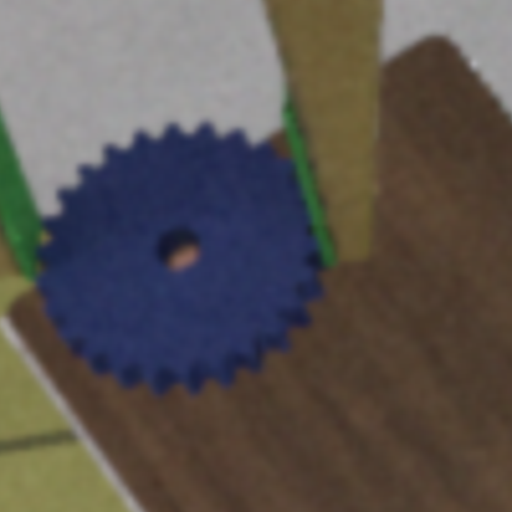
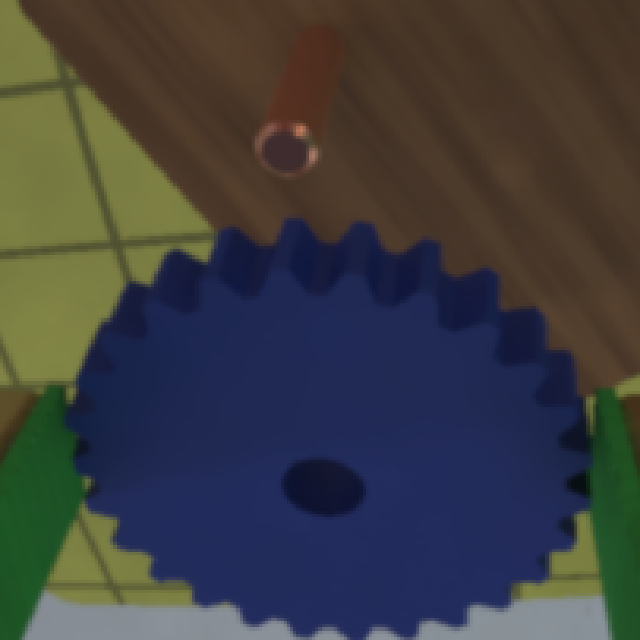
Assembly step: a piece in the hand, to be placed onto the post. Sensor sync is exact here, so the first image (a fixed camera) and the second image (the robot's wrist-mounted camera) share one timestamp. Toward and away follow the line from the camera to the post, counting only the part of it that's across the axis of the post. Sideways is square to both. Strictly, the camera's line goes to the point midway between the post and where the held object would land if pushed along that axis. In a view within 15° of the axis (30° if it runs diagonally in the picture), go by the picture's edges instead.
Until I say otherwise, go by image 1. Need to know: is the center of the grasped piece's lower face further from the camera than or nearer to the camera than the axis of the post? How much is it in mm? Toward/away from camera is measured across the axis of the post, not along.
nearer, 16 mm
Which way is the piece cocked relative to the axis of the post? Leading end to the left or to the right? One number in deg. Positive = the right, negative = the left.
0
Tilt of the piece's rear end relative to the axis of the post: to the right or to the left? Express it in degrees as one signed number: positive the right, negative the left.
0
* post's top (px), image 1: (188, 267)
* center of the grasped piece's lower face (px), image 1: (189, 267)
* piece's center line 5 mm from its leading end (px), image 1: (181, 253)
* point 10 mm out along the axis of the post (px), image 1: (173, 241)
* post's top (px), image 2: (285, 152)
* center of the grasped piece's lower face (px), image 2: (332, 432)
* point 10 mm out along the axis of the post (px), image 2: (269, 202)
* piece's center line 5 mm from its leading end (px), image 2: (326, 470)
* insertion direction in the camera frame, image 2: [0.04, -0.61, 0.79]
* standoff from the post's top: 27 mm
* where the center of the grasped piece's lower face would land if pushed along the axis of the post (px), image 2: (361, 262)
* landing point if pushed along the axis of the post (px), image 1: (230, 336)
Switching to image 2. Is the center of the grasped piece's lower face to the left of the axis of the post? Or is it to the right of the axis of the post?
right
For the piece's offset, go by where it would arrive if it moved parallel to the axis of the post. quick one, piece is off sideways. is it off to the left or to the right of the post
to the right
